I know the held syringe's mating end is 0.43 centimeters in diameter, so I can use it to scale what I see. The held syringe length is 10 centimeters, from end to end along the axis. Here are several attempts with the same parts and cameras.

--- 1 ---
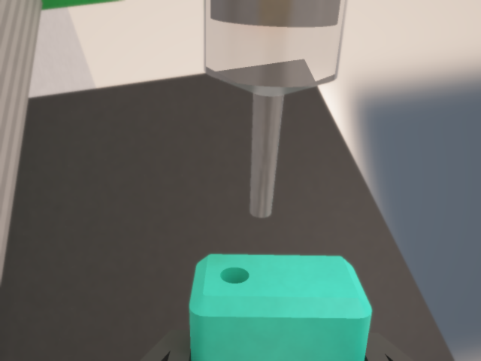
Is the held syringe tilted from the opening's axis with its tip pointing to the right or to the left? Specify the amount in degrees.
1° left
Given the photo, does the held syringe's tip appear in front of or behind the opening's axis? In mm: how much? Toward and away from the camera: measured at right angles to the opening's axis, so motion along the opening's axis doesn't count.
1.1 mm behind
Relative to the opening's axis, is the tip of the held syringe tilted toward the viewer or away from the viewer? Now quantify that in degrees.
5° away

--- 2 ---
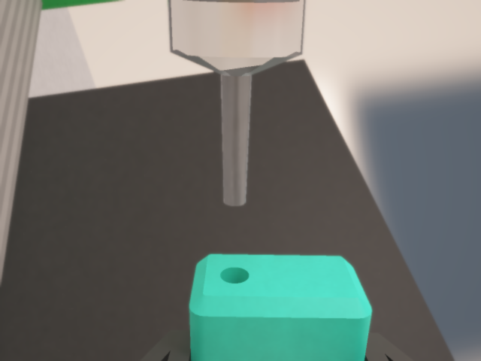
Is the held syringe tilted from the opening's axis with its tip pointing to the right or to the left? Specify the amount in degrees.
0°
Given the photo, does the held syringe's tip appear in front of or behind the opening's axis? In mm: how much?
0.0 mm
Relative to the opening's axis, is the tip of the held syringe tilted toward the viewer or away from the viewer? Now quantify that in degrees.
0°

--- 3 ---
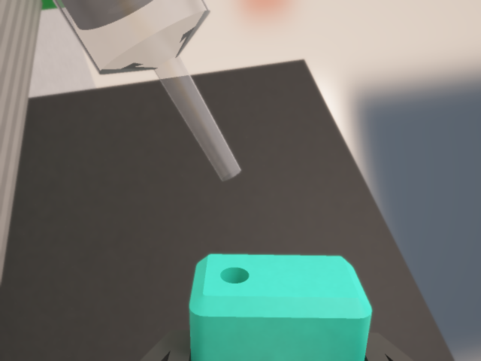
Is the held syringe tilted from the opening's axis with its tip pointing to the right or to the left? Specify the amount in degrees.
30° right
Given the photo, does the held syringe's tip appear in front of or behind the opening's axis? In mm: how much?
1.7 mm behind
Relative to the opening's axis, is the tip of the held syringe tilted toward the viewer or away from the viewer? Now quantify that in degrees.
5° toward

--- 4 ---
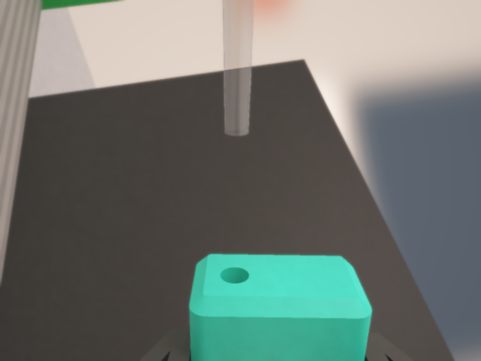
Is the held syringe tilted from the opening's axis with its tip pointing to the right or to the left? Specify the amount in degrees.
0°
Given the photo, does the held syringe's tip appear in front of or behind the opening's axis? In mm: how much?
0.0 mm
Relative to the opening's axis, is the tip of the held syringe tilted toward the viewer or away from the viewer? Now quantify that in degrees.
0°

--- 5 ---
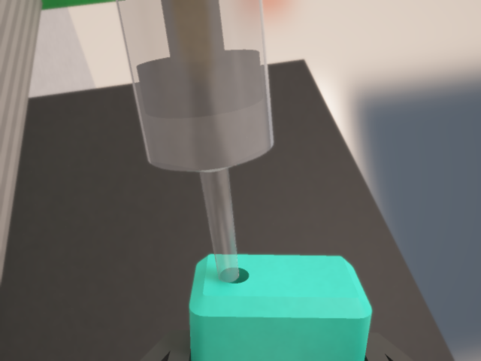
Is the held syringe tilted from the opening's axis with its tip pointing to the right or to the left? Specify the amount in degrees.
7° right
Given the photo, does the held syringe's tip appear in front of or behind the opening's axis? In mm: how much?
0.8 mm in front
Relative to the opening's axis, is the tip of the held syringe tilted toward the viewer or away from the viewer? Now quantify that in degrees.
2° away

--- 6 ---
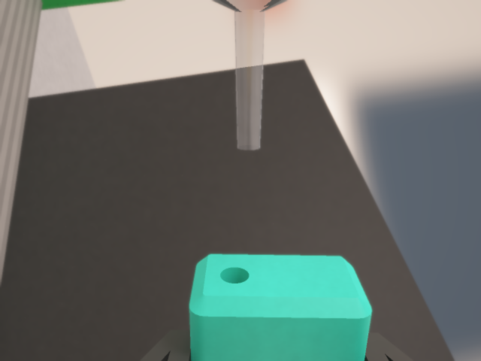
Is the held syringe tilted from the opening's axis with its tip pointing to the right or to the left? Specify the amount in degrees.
1° right
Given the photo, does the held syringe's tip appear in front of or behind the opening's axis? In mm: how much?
1.5 mm behind
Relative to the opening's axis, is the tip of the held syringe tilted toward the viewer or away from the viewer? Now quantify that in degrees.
4° toward

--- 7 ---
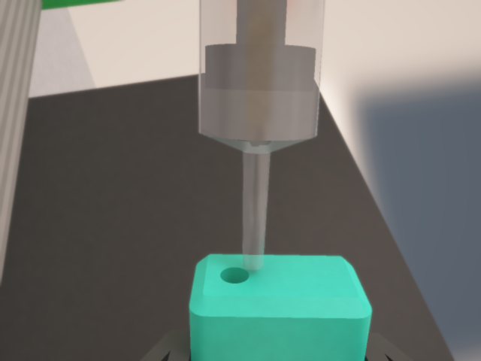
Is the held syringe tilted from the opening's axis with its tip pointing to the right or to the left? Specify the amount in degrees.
0°
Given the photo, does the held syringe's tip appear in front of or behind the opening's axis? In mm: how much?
0.9 mm behind
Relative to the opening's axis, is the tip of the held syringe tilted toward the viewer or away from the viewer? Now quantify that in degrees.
7° toward

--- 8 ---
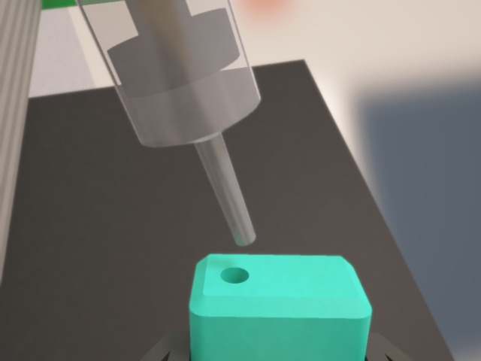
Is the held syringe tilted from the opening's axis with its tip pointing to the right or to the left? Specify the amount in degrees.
18° right
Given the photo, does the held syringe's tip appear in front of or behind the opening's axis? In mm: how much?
1.9 mm behind
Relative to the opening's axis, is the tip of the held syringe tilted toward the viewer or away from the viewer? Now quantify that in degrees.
7° away
